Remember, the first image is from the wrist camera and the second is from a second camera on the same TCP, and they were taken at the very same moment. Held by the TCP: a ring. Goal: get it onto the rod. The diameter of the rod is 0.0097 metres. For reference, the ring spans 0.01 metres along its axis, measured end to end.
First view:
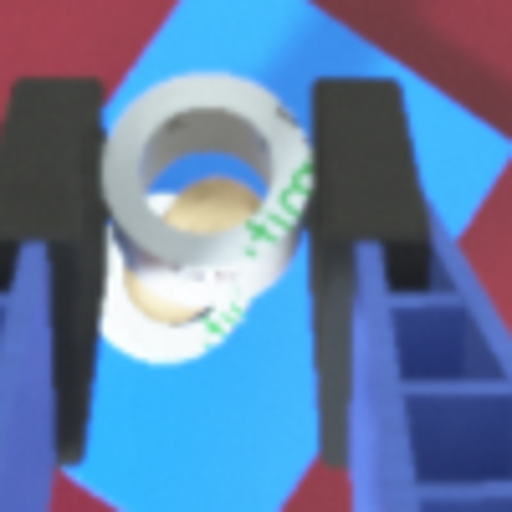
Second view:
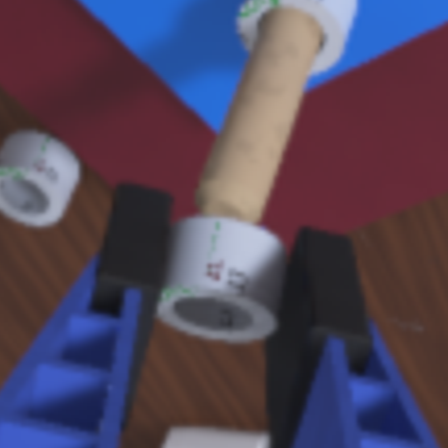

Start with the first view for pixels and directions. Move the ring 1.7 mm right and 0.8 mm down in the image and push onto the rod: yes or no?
No. Swing the ring's tail end 8° right and 12° down in the image, pivoting on its leading end. Then make that move, and guide it straight on.
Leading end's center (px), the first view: (208, 212)
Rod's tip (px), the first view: (221, 227)
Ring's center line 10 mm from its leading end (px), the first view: (206, 170)
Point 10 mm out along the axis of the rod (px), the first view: (236, 212)
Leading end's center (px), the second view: (226, 245)
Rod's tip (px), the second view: (224, 215)
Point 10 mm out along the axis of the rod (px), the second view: (203, 270)
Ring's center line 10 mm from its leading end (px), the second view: (212, 312)
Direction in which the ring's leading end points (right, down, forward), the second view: [0.17, -0.87, 0.46]
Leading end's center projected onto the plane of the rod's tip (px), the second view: (234, 222)
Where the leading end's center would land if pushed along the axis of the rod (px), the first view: (202, 218)
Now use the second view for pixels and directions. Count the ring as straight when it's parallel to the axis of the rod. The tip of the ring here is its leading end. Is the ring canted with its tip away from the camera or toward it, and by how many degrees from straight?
Tip toward the camera, 12°
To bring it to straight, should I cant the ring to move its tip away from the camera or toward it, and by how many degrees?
Tip away from the camera, 12°
